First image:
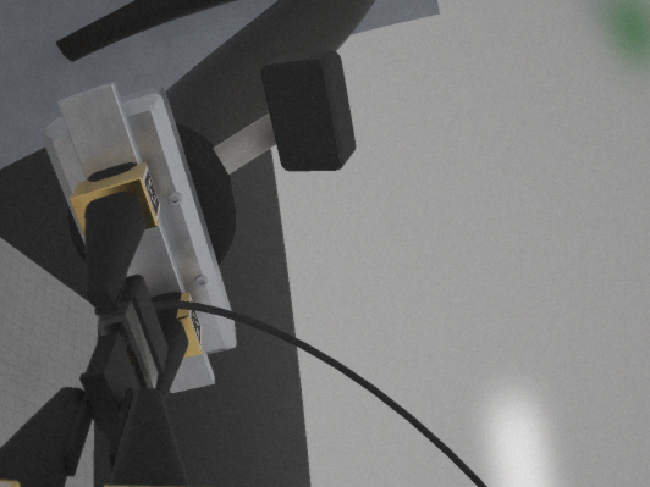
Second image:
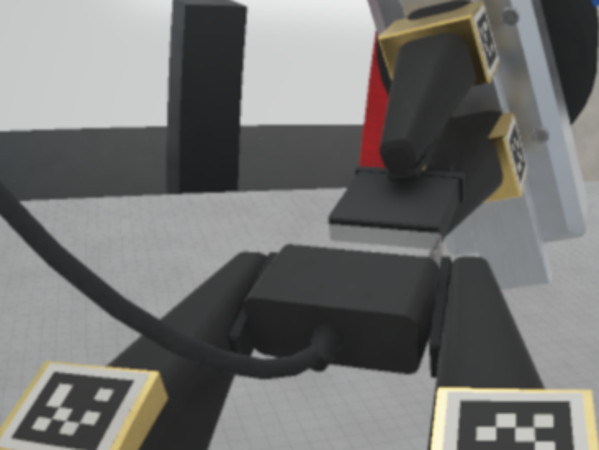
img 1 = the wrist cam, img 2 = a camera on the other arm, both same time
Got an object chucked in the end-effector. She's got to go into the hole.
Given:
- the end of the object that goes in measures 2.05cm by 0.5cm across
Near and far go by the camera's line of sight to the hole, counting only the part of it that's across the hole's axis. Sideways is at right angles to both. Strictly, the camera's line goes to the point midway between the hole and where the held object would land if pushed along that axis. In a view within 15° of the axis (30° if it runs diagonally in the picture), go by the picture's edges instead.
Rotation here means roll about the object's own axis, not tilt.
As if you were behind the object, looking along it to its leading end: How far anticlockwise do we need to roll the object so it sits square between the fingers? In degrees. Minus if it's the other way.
-15.1
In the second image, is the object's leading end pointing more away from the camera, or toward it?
toward
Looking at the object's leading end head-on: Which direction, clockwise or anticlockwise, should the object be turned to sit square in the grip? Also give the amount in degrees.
15.1° anticlockwise
